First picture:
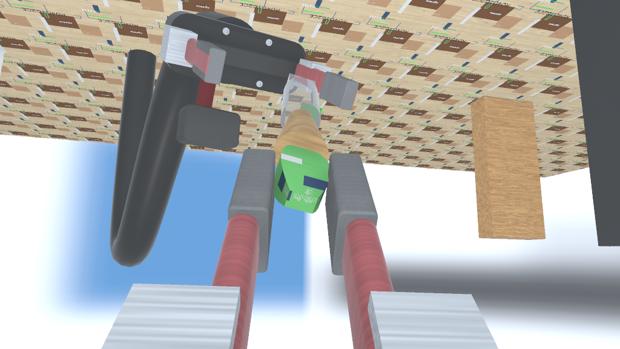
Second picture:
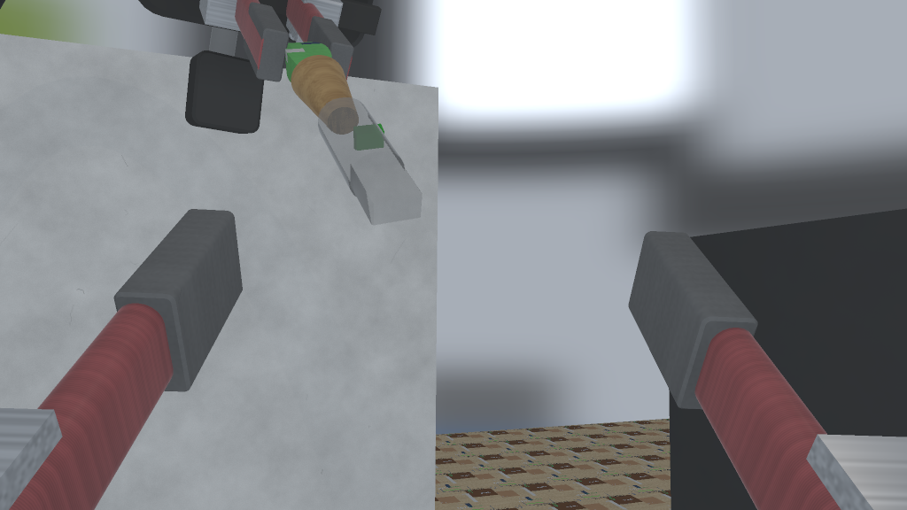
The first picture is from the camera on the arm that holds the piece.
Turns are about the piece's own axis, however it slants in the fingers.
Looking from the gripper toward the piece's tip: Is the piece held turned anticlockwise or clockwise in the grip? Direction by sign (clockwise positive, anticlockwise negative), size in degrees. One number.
14
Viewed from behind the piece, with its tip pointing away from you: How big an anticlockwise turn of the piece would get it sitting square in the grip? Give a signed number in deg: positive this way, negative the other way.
14
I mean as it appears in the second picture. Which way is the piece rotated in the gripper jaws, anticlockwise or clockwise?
anticlockwise
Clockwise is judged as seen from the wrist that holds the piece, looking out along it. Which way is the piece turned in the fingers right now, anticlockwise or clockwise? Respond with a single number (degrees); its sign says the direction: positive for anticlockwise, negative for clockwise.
-14
